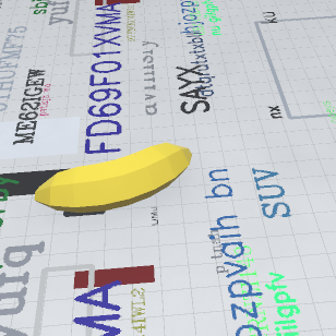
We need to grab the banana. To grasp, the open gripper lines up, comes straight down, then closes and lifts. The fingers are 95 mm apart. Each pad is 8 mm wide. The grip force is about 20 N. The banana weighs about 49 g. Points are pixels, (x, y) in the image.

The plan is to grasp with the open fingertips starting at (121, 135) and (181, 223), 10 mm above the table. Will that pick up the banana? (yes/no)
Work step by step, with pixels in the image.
Way in: clear.
The fingers overlap it by 17 mm from their tips.
Width at the pads: 32 mm
Once gripped, the pads press on it about 5° from head-on.
Weight: about 49 g
Center of mass: (120, 179), 19 mm horizontally from the middle of where it's gripped
The pads can hold that.
Answer: yes
